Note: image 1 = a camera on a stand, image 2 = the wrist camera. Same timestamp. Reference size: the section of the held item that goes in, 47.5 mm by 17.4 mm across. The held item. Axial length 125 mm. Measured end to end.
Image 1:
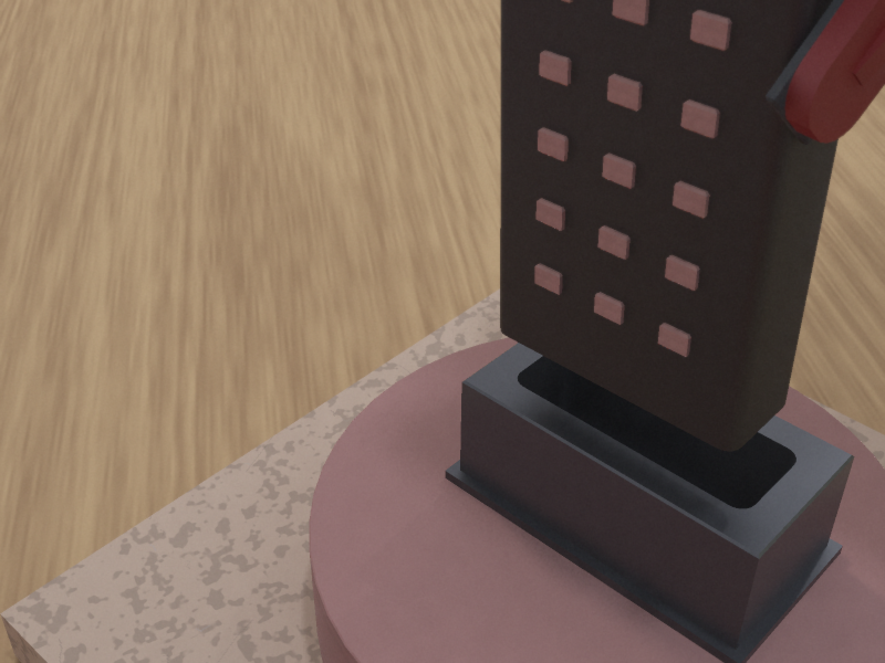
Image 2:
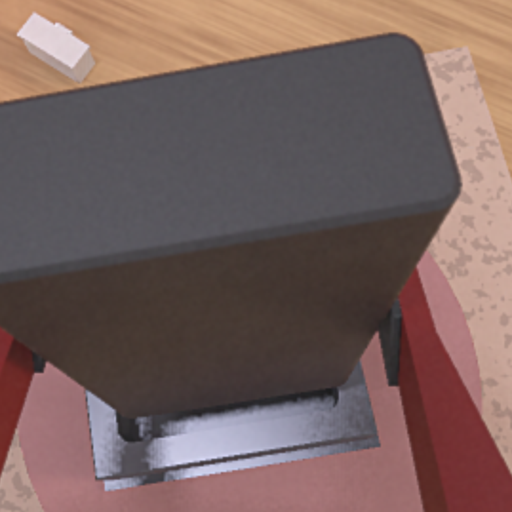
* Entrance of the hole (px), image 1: [651, 416]
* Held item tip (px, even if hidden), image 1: [636, 366]
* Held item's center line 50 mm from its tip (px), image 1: [662, 90]
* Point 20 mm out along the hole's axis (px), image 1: [665, 324]
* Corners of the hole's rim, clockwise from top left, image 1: [510, 379], [572, 334], [803, 456], [745, 514]
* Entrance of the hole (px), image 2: [221, 382]
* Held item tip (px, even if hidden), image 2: [227, 359]
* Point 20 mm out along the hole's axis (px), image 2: [215, 372]
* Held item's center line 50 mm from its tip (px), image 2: [216, 313]
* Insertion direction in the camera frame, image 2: [0.15, 0.40, 0.90]
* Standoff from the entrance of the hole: 11.7 mm
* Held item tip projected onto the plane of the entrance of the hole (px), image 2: [230, 365]
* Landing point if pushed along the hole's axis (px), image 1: [629, 418]
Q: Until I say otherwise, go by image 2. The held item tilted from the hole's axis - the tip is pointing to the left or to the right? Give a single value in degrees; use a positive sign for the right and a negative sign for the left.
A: -1
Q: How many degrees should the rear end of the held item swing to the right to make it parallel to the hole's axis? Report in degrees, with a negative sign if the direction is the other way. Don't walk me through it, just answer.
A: -1
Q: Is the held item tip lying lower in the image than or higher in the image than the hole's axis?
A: Higher
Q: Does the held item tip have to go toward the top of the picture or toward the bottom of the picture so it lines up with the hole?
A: Down
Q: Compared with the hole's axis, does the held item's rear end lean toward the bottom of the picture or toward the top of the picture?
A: Up
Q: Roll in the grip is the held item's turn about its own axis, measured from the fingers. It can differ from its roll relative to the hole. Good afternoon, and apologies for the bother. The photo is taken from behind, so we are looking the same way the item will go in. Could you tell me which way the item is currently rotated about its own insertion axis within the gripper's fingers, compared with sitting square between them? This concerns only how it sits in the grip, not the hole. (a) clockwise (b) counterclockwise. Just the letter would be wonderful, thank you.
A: b
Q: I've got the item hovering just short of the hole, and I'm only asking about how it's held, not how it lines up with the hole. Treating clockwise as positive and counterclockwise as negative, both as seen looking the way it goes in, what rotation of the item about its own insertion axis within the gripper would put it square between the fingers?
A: 11°
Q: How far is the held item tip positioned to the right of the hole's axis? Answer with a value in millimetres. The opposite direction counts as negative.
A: 2.0
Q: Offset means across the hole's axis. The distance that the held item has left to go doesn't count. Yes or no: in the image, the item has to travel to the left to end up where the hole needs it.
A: Yes
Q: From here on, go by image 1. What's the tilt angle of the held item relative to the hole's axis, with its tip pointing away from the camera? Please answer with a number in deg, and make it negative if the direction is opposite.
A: 0
